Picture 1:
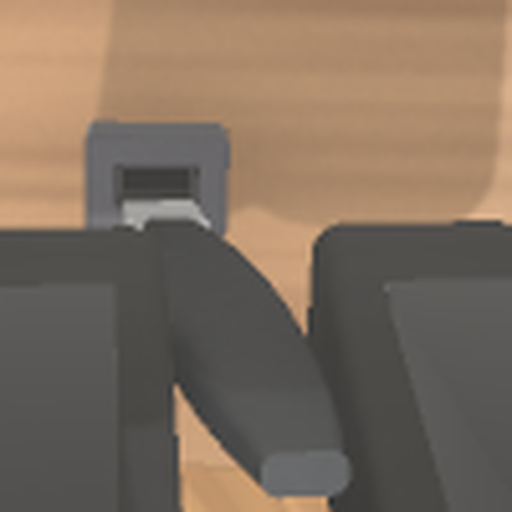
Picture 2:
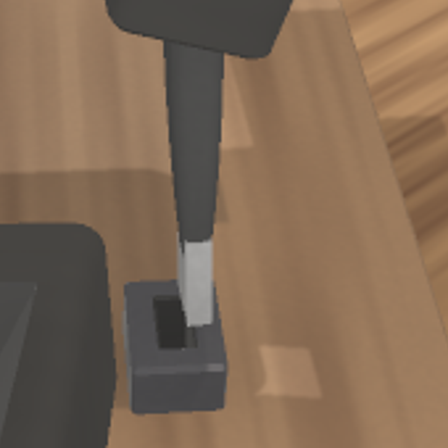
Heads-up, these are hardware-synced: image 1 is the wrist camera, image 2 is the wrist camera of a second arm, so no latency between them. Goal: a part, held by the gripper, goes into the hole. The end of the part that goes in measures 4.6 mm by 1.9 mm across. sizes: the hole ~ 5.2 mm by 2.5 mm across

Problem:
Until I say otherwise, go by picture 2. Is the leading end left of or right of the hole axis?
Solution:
Right

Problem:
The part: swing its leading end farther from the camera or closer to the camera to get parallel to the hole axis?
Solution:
Farther

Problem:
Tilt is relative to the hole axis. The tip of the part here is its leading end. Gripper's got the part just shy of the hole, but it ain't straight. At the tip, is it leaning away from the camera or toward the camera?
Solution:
Toward

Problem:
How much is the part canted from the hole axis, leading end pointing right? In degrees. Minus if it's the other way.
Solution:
+3

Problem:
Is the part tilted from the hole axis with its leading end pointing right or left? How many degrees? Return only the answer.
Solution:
Right, 3°
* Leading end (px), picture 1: (157, 213)
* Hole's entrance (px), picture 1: (156, 187)
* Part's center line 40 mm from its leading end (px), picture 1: (274, 420)
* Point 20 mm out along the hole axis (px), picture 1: (156, 270)
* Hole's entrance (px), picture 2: (174, 321)
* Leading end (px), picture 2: (195, 307)
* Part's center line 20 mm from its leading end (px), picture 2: (193, 76)
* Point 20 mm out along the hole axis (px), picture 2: (184, 111)
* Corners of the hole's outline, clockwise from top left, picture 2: (155, 298), (187, 296), (194, 345), (161, 347)
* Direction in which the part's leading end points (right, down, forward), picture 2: [-0.01, 0.84, 0.54]
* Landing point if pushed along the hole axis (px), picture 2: (194, 319)
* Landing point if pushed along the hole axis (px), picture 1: (157, 209)
